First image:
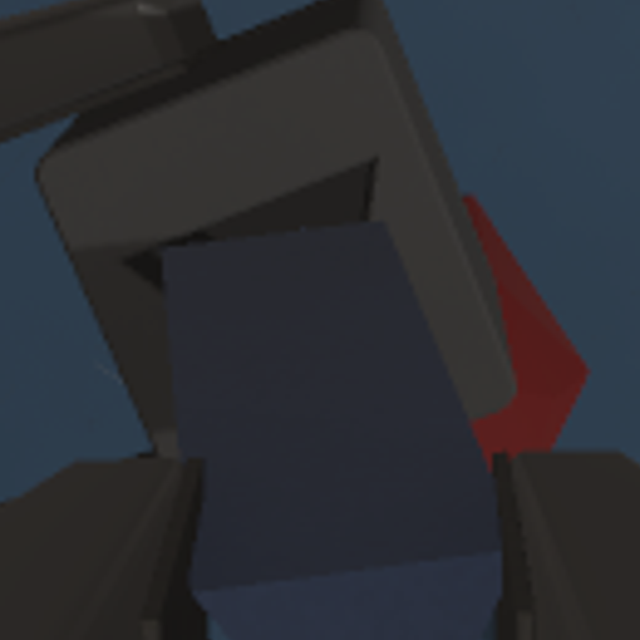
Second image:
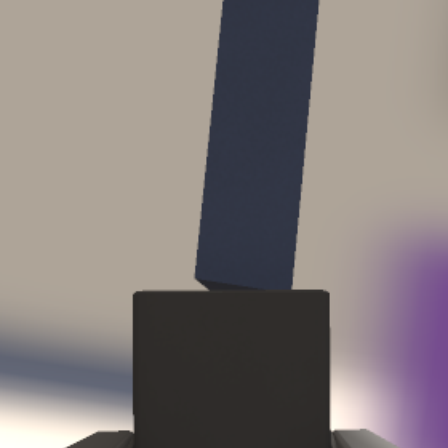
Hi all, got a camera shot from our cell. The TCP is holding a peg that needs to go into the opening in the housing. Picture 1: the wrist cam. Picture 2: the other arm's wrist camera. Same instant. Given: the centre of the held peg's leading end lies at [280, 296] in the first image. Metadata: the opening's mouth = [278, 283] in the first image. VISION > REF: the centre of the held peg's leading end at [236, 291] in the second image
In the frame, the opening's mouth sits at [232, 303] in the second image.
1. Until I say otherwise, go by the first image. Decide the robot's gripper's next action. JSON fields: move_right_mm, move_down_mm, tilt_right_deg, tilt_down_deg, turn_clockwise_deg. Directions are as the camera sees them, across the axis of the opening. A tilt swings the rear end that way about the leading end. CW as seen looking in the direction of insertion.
{"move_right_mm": -0.3, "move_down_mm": -0.7, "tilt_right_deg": -6, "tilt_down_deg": -4, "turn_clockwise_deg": -16}
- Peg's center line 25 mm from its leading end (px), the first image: [303, 392]
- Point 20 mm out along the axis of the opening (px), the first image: [266, 336]
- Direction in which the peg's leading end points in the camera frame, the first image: [-0.12, -0.32, 0.94]
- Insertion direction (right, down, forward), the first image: [-0.02, -0.25, 0.97]
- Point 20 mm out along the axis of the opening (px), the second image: [232, 186]
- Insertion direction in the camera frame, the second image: [0.01, 1.00, -0.01]
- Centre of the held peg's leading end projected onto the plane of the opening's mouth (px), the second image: [236, 303]
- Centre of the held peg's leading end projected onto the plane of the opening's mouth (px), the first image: [281, 291]
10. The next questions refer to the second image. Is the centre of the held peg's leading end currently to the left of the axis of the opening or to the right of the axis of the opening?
Right
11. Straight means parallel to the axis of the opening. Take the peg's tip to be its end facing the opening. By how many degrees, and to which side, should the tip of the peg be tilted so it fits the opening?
6° to the right
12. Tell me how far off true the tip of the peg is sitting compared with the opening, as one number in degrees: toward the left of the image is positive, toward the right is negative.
6°
